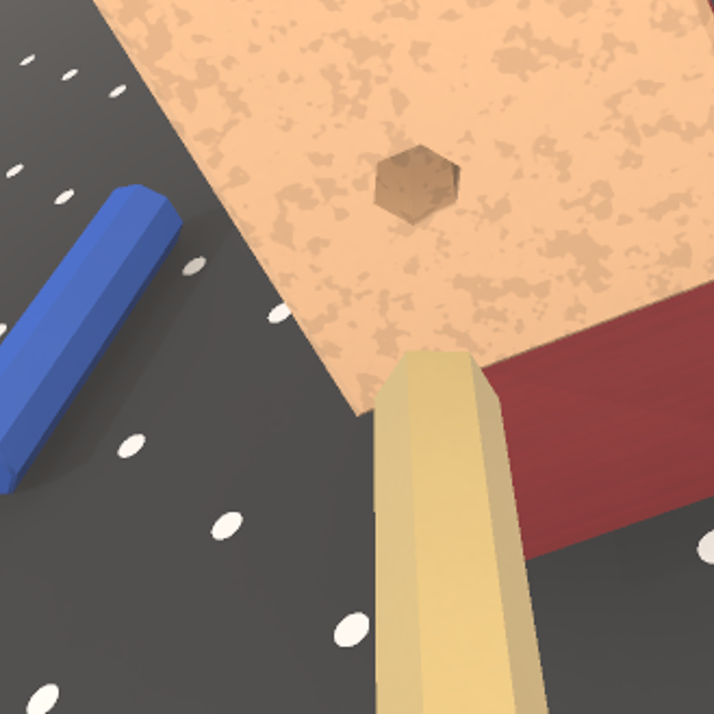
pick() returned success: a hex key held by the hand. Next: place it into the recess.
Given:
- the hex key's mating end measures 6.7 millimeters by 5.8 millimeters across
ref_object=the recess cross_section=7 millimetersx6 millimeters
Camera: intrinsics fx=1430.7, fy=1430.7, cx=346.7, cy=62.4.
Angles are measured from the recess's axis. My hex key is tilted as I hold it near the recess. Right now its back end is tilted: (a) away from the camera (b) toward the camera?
b

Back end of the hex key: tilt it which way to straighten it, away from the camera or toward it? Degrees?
Away from the camera, 8.0°

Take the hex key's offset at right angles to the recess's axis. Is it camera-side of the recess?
Yes.

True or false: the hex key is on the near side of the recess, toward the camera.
True
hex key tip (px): (436, 394)
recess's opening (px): (417, 185)
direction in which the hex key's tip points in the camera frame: [0.01, -0.33, 0.94]
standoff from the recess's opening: 27.9 mm
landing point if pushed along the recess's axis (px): (419, 133)
